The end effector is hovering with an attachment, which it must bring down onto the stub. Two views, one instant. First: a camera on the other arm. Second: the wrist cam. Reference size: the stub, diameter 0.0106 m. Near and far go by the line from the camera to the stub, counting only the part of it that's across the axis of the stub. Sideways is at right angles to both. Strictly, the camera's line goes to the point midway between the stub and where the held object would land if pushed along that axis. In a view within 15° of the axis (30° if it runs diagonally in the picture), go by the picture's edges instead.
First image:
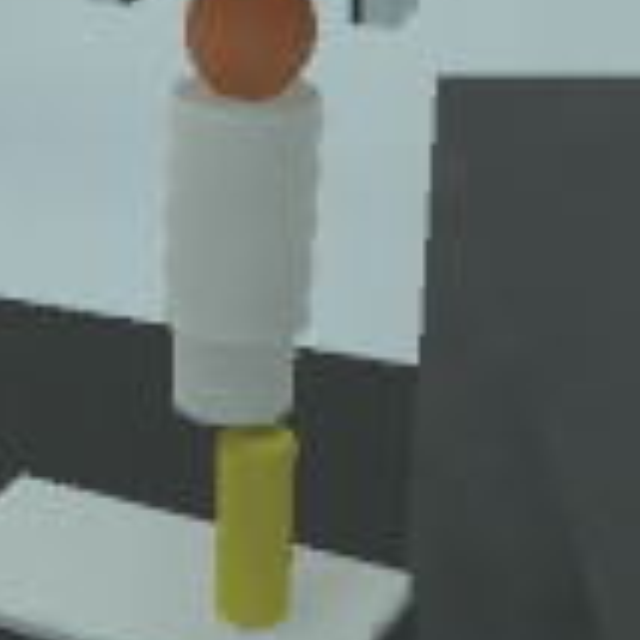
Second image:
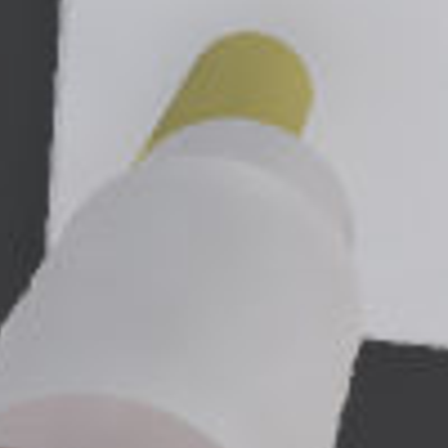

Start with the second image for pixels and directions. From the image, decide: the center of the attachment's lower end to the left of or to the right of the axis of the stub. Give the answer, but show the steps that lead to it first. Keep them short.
Leading end at (238, 227), stub at (193, 208)
Gap along the axis ≈ 3.3 mm
Pushed straight on, it lands at (245, 211)
Its miss has a component of 47.7 px to the right
Scale that way ≈ 14.1 px/mm
Offset = 47.7 / 14.1 = 3.4 mm
Answer: Right
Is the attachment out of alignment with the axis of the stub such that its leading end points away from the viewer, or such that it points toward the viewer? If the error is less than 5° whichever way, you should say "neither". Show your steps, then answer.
If it were straight, the attachment would be seen about 22° from end-on
It's seen about 25° from end-on
Its back end leans 25 - 22 = 3° away from the viewer, so its leading end points toward the viewer
Answer: neither
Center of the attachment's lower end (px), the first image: (231, 401)
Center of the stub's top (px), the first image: (256, 427)
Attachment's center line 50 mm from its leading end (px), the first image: (249, 42)
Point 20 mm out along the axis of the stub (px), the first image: (259, 293)
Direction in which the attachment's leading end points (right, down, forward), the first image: [-0.04, 0.90, 0.43]
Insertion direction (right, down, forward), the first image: [0.00, 0.89, 0.46]
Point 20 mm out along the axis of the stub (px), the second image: (141, 317)
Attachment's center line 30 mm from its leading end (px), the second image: (151, 431)
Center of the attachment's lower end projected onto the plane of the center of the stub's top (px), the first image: (231, 422)
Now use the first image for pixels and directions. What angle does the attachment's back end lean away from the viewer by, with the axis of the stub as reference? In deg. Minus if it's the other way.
2
